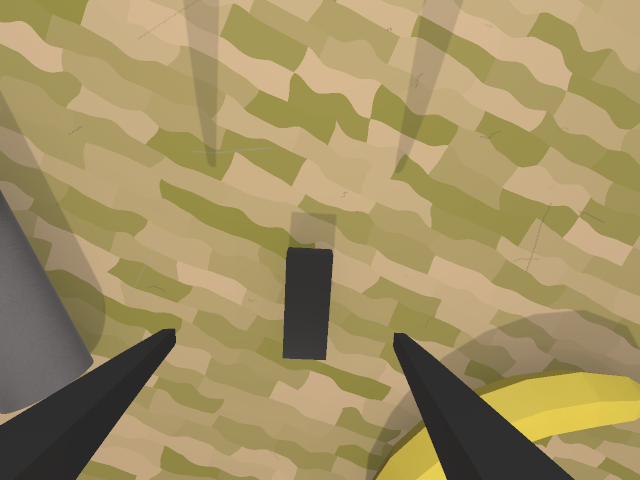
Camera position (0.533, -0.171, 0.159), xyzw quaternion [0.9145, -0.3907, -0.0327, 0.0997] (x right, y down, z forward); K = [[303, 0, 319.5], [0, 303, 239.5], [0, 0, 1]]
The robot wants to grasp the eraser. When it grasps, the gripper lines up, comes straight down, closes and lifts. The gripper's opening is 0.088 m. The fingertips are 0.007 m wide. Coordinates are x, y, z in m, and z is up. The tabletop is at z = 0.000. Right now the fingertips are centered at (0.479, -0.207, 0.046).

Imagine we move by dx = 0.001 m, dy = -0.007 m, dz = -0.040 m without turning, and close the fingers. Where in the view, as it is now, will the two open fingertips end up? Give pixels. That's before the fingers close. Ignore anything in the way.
(221, 303) and (385, 306)

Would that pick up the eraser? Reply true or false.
true
